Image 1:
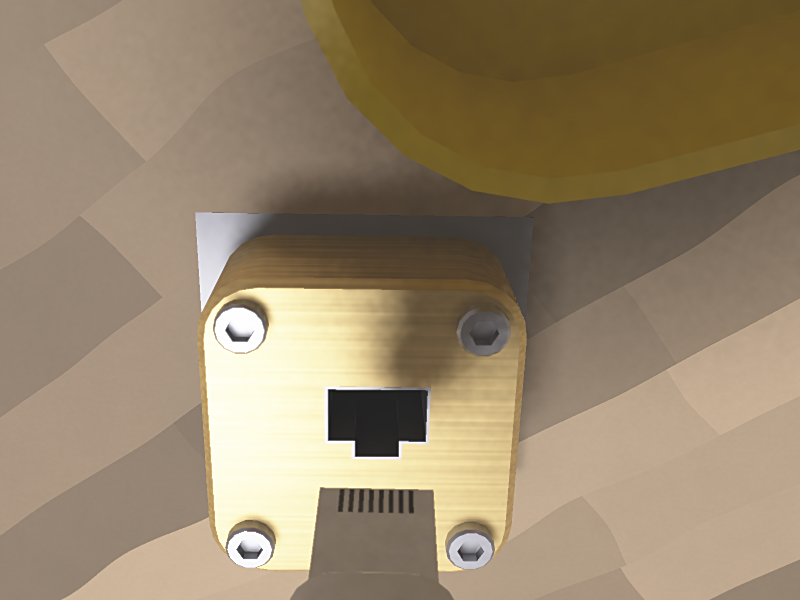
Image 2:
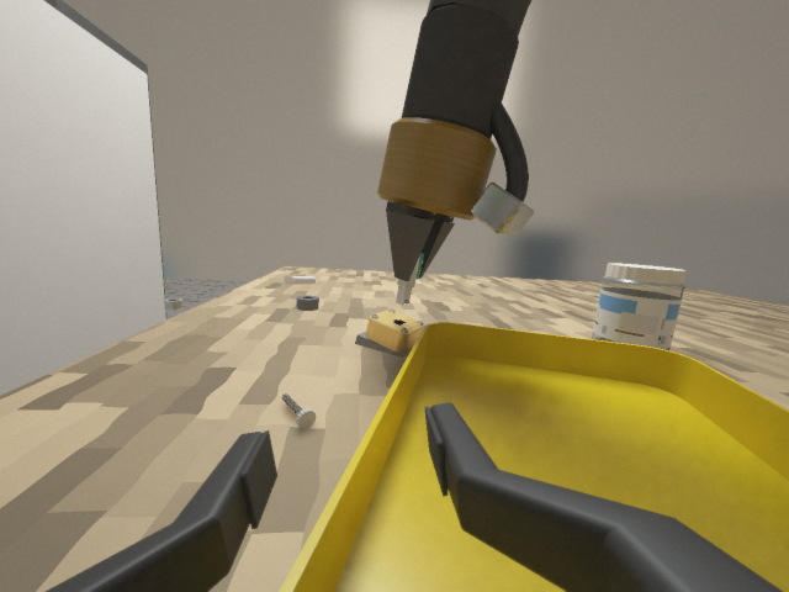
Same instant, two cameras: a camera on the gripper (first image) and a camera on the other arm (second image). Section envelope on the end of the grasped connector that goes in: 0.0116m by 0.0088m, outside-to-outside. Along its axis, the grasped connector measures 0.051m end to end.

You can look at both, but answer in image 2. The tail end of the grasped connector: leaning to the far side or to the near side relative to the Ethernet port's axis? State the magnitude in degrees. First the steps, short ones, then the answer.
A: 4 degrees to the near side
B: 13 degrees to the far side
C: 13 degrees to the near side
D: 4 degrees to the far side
If it were straight, the grasped connector would be seen about 72° from end-on
It's seen about 76° from end-on
Its tail end leans 76 - 72 = 4° to the far side, so its tip points to the near side
=> D
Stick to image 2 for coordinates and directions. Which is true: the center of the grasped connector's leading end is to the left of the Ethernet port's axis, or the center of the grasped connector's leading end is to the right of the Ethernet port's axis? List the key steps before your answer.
Tip at [402, 303], Ethernet port at [399, 322]
Gap along the axis ≈ 17.5 mm
Pushed straight in, it lands at [398, 321]
Its miss has a component of 1.8 px left
Scale that way ≈ 1.15 px/mm
Offset = 1.8 / 1.15 = 1.6 mm
=> left
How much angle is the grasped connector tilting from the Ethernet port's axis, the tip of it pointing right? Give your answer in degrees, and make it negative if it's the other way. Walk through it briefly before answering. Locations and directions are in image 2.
Tip at [402, 303]
10 mm back along its center line: [404, 291]
If it were straight, that would be at [405, 292]
The difference has a component of 0.9 px left
At about 1.18 px/mm, that's 0.9 / 1.18 = 0.8 mm
Its tail end leans asin(0.8 / 10) = 5° that way, so its tip points right
=> +5
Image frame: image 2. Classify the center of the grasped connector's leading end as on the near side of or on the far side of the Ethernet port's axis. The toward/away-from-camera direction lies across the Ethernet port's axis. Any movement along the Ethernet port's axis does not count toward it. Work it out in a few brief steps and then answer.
Image 2: tip at [402, 303], Ethernet port at [399, 322]
Image 1: tip at [376, 512], Ethernet port at [377, 415]
Let g be the gap along the axis, d the offset away from image 2's camera, and s the offset to the right in image 2
s ≈ -1.6 mm
In image 2 it looks 16.7 mm out along the axis: 0.93 g + 0.36 d = 16.7
In image 1 it looks -0.1 mm across the axis (right is positive): -0.91 d - 0.42 s = -0.1
Solving: g = 17.6 mm, d = 0.8 mm
=> far side
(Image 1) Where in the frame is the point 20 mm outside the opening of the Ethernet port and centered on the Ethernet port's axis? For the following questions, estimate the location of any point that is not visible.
[377, 511]
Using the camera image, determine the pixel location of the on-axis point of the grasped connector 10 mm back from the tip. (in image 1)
[373, 583]
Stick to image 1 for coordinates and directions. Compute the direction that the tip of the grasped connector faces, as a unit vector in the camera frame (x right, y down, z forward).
[0.01, -0.45, 0.90]
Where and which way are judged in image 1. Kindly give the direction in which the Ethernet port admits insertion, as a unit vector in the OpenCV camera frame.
[-0.01, -0.36, 0.93]
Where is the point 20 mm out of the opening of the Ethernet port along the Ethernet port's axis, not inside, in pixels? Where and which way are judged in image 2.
[405, 301]
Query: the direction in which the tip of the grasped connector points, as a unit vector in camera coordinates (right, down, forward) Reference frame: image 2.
[-0.16, 0.96, 0.23]
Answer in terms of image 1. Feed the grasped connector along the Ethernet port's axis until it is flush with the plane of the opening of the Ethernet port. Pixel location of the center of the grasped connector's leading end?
[376, 428]
